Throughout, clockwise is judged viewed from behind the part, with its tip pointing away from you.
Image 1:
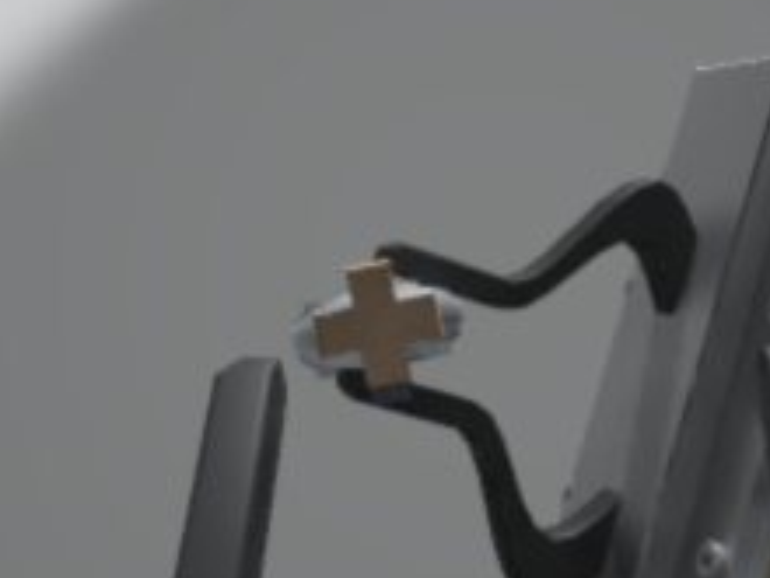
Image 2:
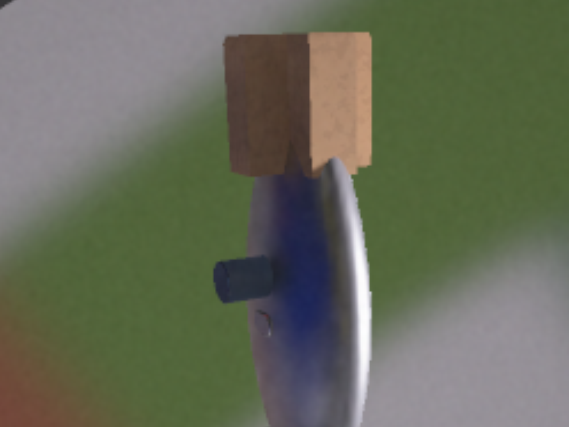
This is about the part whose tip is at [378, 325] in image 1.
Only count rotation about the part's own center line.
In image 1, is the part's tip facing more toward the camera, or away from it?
toward
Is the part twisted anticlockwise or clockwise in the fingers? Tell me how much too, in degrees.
28 deg clockwise
